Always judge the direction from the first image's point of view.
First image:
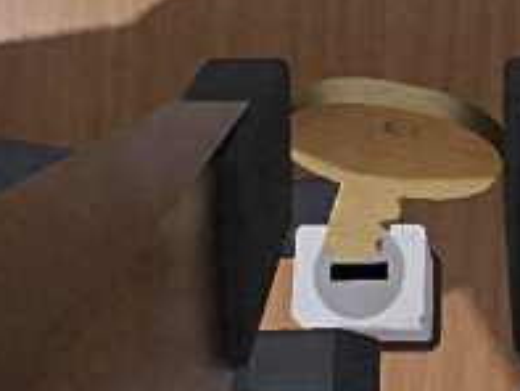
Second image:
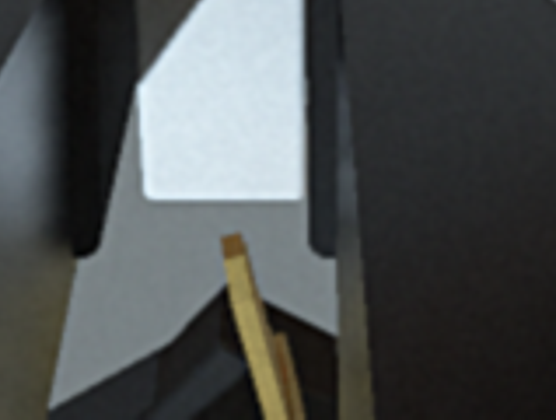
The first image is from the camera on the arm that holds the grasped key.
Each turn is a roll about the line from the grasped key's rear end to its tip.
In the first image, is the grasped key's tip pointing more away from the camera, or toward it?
Away

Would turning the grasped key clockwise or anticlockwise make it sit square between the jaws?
Anticlockwise

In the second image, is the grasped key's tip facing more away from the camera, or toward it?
Toward
